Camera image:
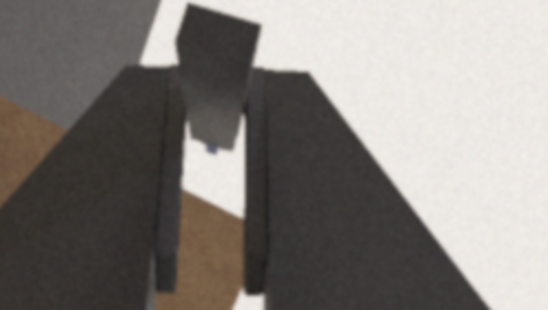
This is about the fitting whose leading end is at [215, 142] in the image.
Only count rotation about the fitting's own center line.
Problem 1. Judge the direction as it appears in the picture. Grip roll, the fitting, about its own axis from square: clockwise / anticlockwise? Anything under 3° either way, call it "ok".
Clockwise
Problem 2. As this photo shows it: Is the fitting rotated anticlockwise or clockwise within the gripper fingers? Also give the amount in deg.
15.2° clockwise
